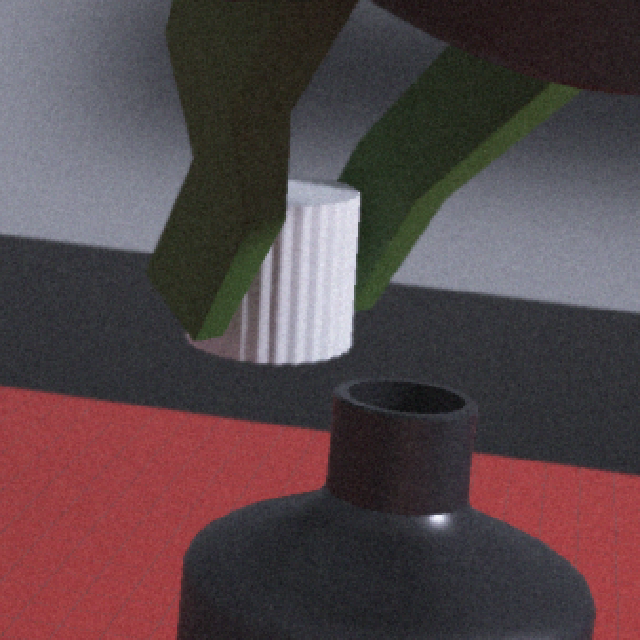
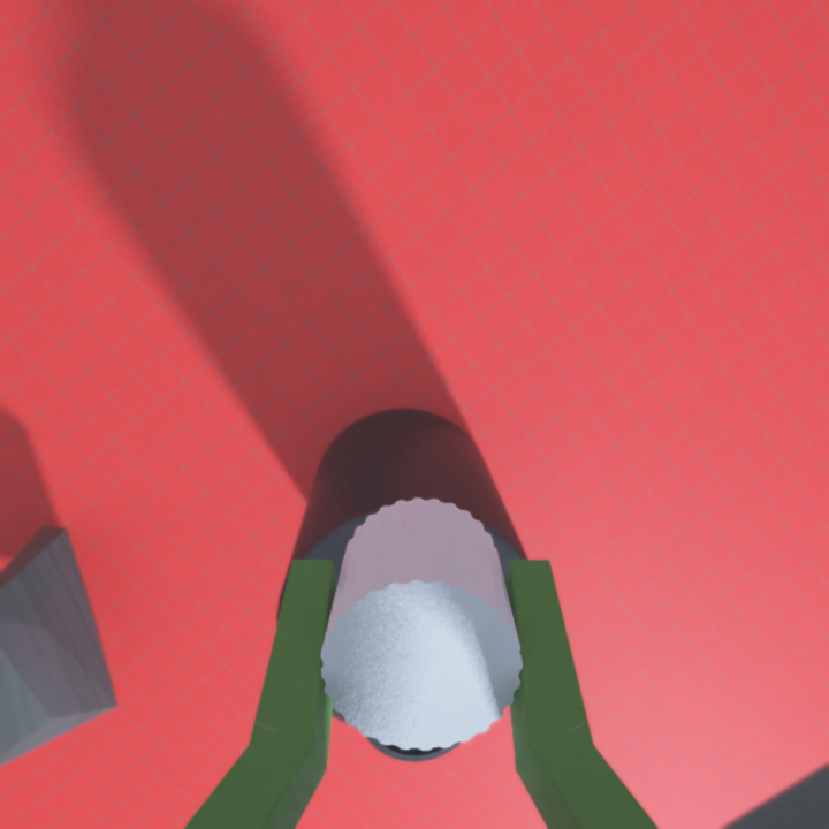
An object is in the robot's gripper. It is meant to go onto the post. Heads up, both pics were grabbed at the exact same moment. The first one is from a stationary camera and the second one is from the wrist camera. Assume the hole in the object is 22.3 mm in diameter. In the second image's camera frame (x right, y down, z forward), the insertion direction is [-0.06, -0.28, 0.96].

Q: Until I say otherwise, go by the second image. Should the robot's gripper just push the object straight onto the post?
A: Not yet. Swing the object's tail end 3° to the right, pivoting on its leading end. Shift the object 2.9 mm to the left and 32.2 mm away from the viewer. Then push it straight on.
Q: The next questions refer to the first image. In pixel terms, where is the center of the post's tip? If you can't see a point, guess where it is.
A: (406, 396)
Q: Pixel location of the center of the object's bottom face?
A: (268, 339)
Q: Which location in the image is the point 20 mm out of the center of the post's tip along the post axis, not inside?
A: (420, 266)
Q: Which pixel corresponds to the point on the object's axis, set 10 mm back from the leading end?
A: (271, 280)
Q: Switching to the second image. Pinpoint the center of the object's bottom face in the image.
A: (421, 569)
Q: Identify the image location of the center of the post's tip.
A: (417, 718)
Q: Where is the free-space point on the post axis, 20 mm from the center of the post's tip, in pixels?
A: (423, 814)
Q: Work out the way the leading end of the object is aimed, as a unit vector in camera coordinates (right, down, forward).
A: [0.00, -0.28, 0.96]
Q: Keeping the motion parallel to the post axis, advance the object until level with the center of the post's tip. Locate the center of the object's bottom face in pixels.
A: (421, 566)
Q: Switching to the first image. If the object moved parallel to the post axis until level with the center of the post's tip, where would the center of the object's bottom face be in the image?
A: (267, 344)
